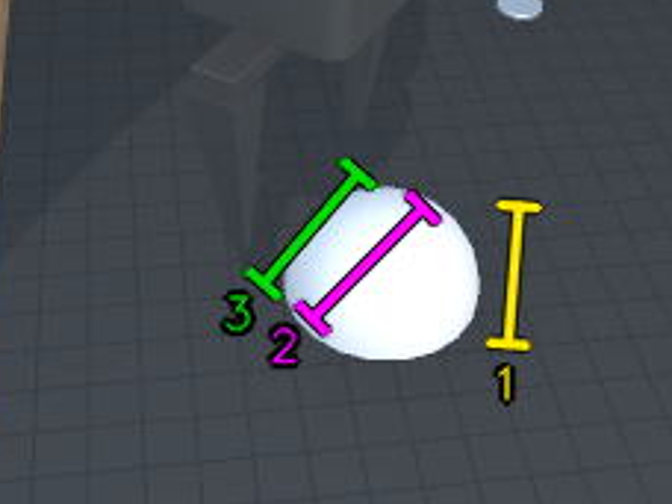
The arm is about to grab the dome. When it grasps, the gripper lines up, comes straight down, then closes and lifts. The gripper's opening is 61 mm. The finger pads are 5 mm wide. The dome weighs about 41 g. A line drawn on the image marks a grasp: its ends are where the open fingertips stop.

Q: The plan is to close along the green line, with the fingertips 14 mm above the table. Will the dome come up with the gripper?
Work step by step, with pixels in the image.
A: Open fingertips: (263, 283) and (358, 173)
Way in: clear.
The fingers overlap it by 8 mm from their tips.
They only catch its edge, so the first finger pushes it aside.
Answer: No
